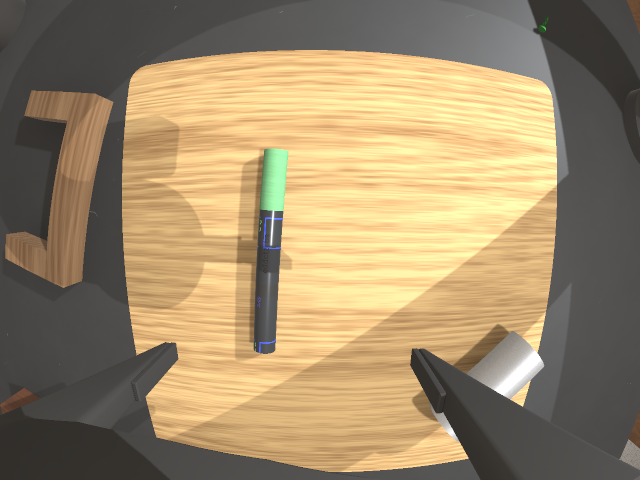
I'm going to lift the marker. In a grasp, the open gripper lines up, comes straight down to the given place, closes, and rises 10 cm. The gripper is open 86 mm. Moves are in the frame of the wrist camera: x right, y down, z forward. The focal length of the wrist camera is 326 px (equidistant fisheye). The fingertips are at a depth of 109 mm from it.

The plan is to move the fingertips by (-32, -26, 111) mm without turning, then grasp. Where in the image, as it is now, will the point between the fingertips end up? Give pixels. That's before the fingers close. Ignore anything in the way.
(258, 263)

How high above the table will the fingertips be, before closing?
7 mm

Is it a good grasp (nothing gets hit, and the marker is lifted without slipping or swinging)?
Yes
